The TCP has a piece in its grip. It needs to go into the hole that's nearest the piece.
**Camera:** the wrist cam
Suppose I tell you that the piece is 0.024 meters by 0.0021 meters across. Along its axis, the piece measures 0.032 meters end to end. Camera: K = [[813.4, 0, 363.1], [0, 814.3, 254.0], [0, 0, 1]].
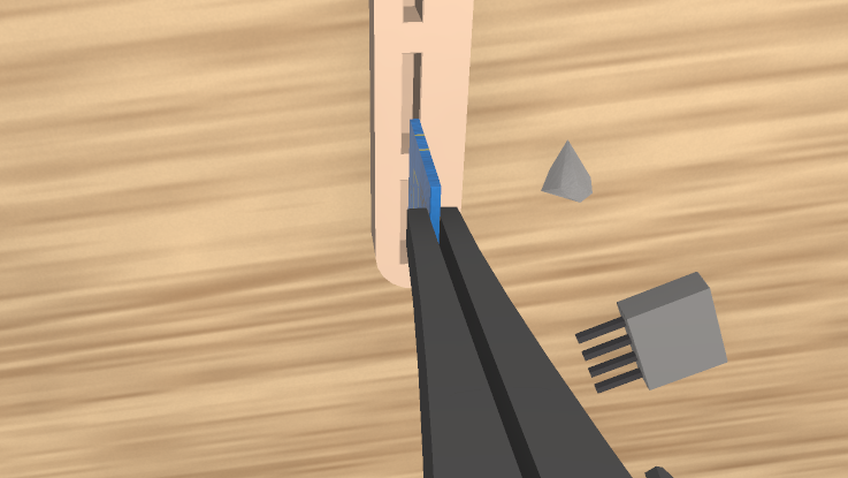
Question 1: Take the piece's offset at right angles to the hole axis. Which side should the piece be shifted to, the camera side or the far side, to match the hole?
The camera side, 6.1 mm.
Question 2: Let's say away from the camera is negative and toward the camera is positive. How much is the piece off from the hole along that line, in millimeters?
-6.1 mm
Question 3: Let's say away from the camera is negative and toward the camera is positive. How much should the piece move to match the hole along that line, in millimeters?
+6.1 mm
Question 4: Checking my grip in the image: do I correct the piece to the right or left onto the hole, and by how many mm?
Right, 3.7 mm
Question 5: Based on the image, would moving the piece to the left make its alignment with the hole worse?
Yes
